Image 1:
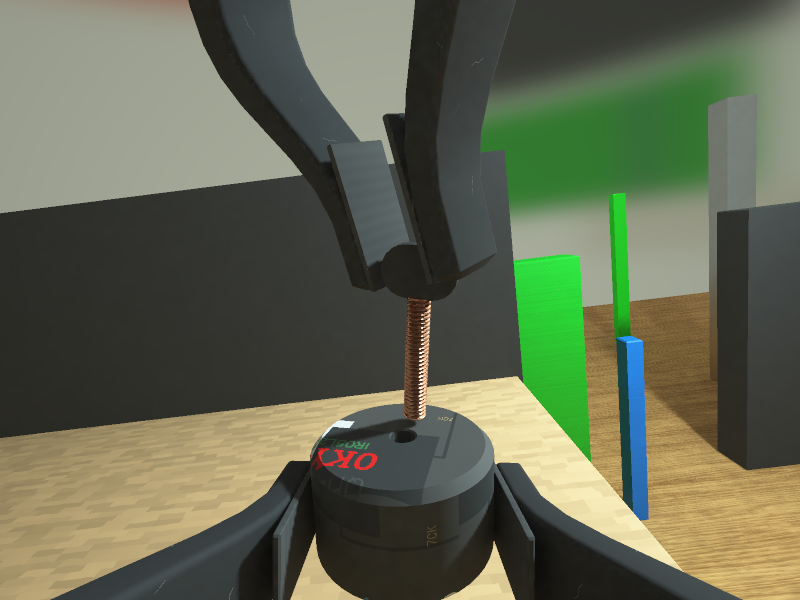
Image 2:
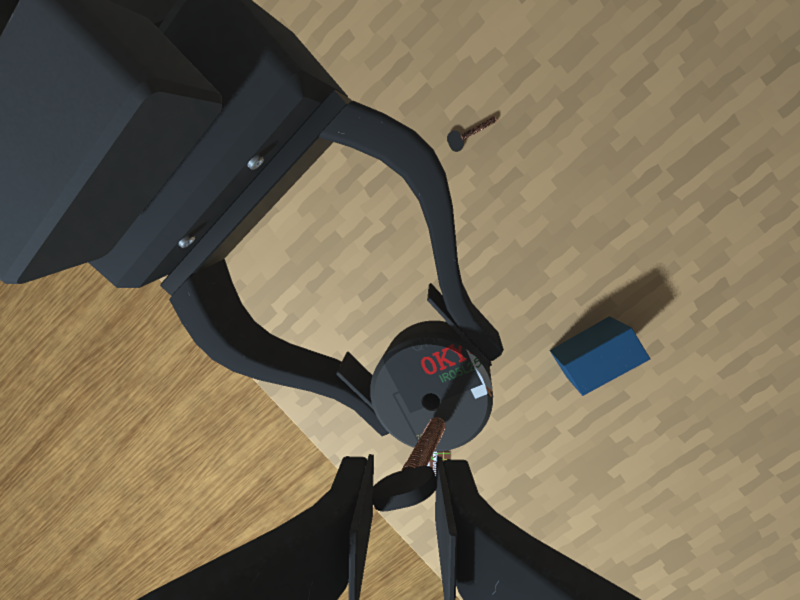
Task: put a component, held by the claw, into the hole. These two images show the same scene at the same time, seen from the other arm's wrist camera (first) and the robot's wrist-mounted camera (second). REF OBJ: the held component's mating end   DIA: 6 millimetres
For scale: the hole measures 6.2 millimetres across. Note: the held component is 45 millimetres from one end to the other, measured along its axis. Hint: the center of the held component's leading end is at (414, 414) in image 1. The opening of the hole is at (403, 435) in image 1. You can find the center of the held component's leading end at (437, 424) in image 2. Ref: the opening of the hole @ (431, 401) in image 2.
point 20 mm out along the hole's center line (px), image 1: (400, 357)
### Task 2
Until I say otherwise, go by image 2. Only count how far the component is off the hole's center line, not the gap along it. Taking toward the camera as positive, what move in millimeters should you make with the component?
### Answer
7.1 mm
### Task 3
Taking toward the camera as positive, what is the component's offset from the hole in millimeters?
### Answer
-7.1 mm
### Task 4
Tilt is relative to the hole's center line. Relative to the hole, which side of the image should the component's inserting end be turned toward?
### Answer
Left
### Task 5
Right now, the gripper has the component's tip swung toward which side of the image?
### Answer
Right
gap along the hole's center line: 1.9 mm
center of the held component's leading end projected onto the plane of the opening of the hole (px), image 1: (414, 421)
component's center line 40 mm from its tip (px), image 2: (402, 490)
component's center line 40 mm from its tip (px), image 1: (420, 266)
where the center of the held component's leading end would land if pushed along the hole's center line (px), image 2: (438, 421)
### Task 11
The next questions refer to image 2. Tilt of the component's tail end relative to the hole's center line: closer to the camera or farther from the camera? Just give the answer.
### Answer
closer
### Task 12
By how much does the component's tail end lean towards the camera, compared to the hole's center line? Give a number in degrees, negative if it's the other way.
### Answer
3
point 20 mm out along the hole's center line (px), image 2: (424, 431)
